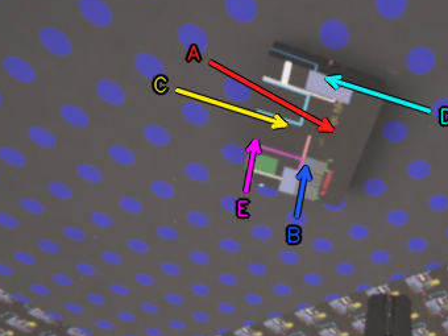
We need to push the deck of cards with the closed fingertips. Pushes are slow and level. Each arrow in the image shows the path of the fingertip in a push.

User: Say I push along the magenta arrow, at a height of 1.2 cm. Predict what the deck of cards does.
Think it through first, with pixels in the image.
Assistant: The push goes from [246, 191] to [255, 141].
In the image, it goes mostly up.
The center of mass is at [311, 133].
The push's line passes left of the center of mass.
Pushing up, left of the center of mass, turns it clockwise.
Answer: It slides, and turns clockwise by about 20° (seen from above).
